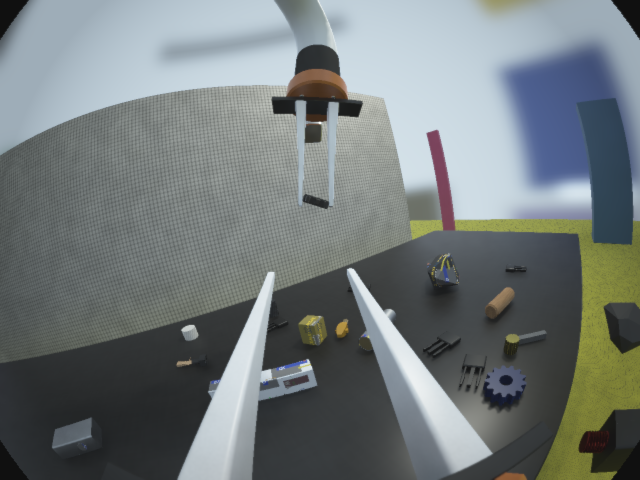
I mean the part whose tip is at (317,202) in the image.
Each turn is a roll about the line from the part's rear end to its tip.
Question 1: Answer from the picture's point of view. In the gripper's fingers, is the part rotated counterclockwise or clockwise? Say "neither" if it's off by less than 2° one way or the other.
clockwise
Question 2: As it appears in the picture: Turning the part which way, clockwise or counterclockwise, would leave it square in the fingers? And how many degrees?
16° counterclockwise
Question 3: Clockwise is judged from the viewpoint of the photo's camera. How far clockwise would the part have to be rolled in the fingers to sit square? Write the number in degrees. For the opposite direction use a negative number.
-16
